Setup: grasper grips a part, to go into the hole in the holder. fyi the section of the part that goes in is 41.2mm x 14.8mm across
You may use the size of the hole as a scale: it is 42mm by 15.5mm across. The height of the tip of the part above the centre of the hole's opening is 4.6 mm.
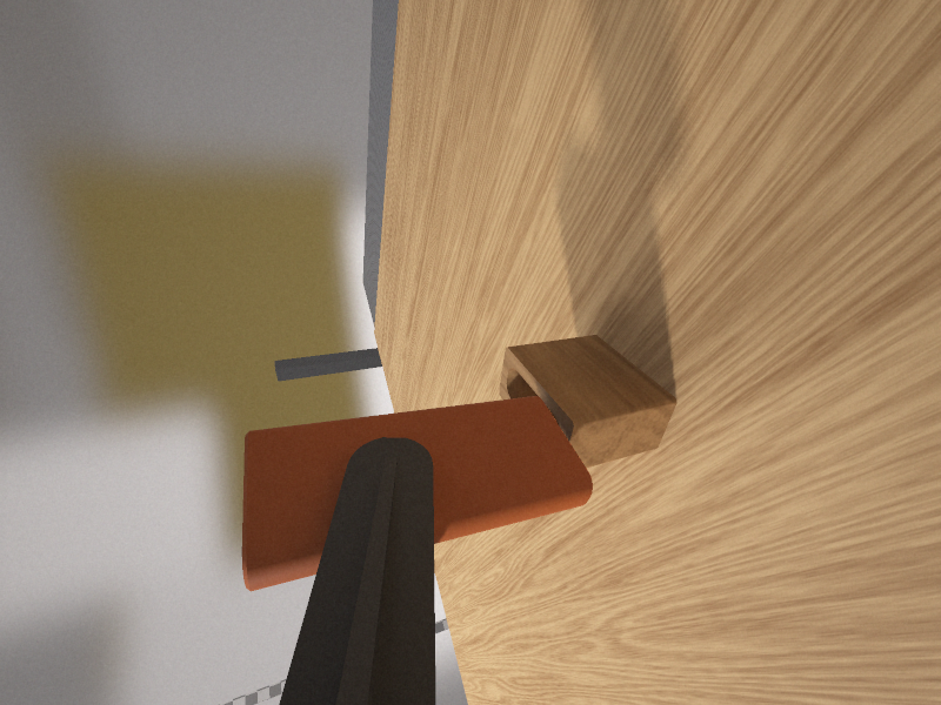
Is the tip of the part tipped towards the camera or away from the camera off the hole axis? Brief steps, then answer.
Tip at (558, 446)
50 mm back along its center line: (416, 472)
If it were straight, that would be at (415, 481)
The difference has a component of 1.9 px towards the camera
At about 0.69 px/mm, that's 1.9 / 0.69 = 2.8 mm
Its rear end leans asin(2.8 / 50) = 3° that way, so its tip points away from the camera
So: Away

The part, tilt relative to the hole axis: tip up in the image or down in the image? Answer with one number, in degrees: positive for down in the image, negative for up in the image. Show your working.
Tip at (558, 446)
50 mm back along its center line: (416, 472)
If it were straight, that would be at (415, 481)
The difference has a component of 9.4 px up in the image
At about 3.49 px/mm, that's 9.4 / 3.49 = 2.7 mm
Its rear end leans asin(2.7 / 50) = 3° that way, so its tip points down in the image
So: +3

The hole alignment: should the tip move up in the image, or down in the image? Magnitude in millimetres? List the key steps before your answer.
Tip at (558, 446), hole at (530, 406)
Gap along the axis ≈ 4.6 mm
Pushed straight in, it lands at (569, 443)
Its miss has a component of 44.7 px down in the image
Scale that way ≈ 2.75 px/mm
Offset = 44.7 / 2.75 = 16.3 mm
So: Up, 16.3 mm

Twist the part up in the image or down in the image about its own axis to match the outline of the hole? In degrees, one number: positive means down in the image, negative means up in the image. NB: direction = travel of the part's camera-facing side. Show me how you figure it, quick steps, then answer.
Across its tip, its midline runs from (532, 404) to (589, 497)
Matched to the hole, that would run from (530, 410) to (592, 490)
So it's rolled about 9° down in the image
So: -9

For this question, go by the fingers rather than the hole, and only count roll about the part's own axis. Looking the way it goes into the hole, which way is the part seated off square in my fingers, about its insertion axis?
Clockwise

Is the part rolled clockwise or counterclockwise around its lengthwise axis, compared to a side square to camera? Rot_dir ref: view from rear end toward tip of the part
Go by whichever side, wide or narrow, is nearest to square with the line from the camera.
Counterclockwise

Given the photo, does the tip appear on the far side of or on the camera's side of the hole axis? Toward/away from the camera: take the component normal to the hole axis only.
Camera's side

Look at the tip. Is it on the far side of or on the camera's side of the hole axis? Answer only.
Camera's side

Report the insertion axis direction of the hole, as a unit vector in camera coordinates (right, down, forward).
[0.92, -0.13, 0.37]

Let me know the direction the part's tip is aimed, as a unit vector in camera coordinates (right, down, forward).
[0.91, -0.06, 0.40]
